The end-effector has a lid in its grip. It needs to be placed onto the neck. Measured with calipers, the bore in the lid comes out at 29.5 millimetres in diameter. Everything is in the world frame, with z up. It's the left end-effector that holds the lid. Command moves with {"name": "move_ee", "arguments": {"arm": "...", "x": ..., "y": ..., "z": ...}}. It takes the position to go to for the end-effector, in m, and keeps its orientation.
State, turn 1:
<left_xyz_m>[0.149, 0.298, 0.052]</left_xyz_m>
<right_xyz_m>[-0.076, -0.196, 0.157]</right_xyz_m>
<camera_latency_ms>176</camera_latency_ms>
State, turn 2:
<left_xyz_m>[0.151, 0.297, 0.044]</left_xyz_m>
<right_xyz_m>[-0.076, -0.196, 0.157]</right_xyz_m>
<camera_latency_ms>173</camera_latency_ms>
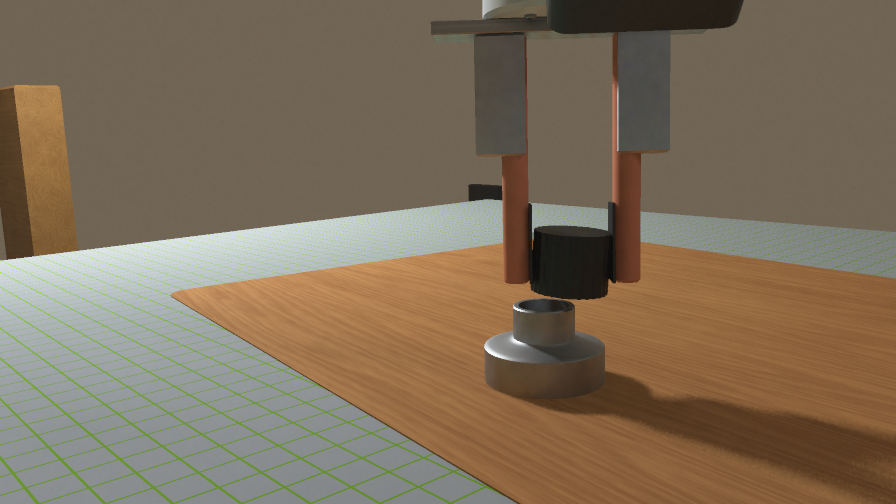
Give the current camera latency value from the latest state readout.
173 ms
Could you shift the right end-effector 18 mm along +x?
{"name": "move_ee", "arguments": {"arm": "right", "x": -0.058, "y": -0.196, "z": 0.157}}
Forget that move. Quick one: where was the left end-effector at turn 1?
[0.149, 0.298, 0.052]
